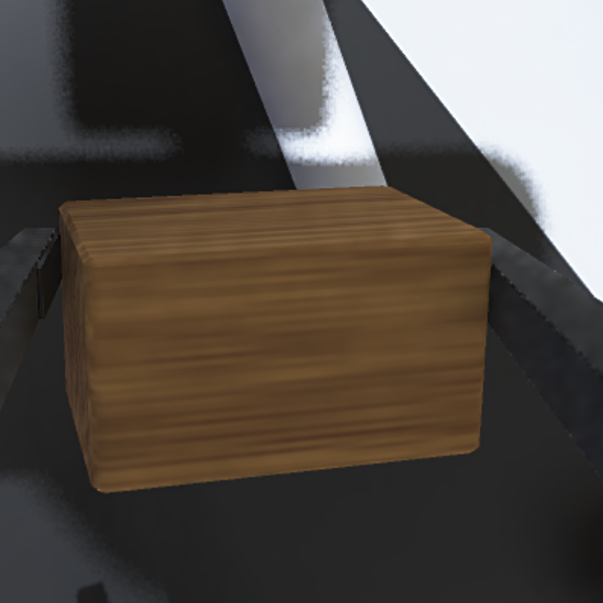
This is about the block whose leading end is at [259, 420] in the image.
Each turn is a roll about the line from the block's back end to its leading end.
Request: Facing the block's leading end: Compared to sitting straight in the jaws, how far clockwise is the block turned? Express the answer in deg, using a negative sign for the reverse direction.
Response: +12.8

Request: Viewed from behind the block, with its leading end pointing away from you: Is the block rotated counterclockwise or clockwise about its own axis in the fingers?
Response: counterclockwise

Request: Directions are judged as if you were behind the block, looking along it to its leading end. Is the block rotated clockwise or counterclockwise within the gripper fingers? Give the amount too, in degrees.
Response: 12.8° counterclockwise
